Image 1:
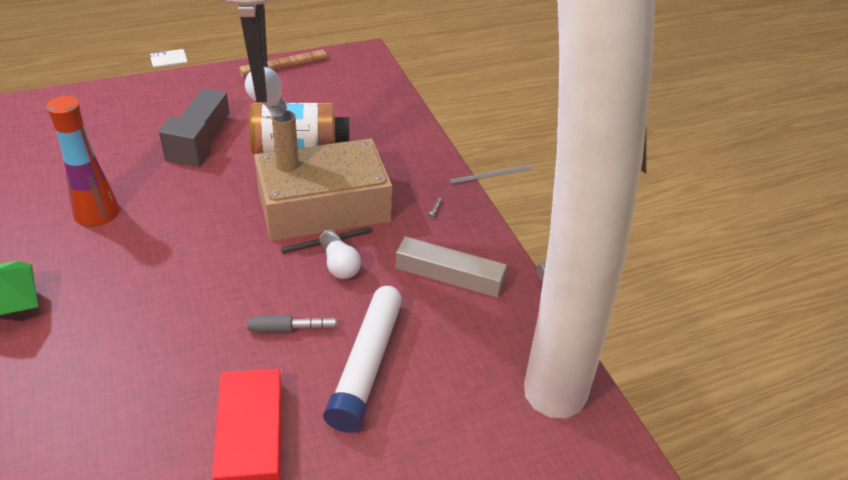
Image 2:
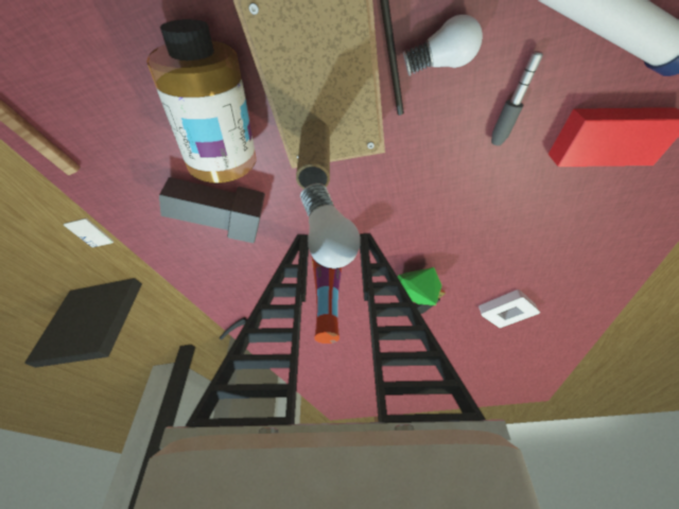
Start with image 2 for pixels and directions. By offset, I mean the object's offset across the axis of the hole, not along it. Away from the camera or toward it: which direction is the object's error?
Away from the camera.
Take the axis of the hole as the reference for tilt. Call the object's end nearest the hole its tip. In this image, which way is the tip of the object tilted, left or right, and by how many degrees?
Left, 21.7 degrees
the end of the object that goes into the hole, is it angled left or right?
left
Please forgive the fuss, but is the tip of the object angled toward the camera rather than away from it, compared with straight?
Yes
